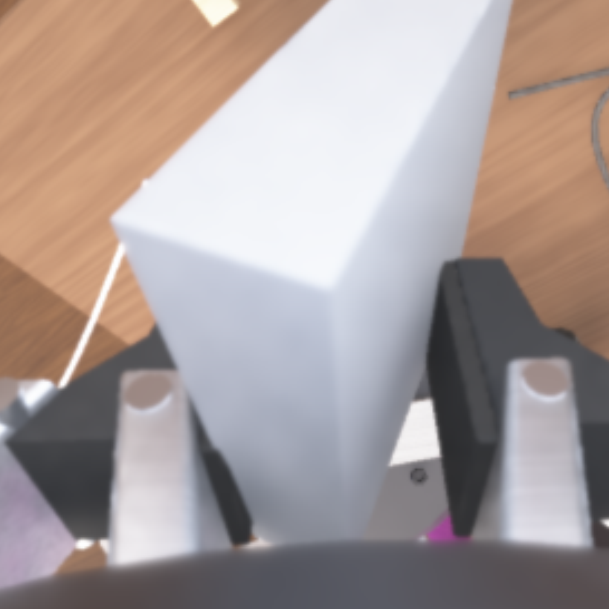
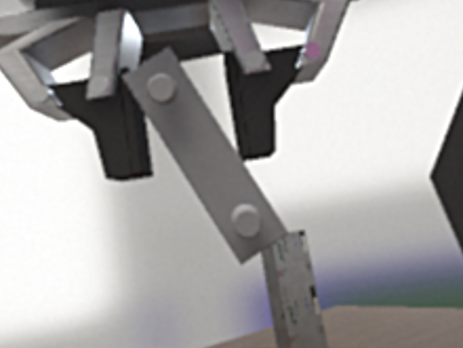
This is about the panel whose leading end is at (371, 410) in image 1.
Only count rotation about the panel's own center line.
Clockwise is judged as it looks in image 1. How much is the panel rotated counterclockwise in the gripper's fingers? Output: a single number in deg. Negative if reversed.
-23.7

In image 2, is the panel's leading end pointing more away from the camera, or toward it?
toward

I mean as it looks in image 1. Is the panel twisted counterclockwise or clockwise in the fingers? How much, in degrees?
clockwise, 23.7°

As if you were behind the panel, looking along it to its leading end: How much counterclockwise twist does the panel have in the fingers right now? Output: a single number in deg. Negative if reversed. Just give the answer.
-23.7

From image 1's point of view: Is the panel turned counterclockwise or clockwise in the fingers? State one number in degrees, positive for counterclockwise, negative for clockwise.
-23.7
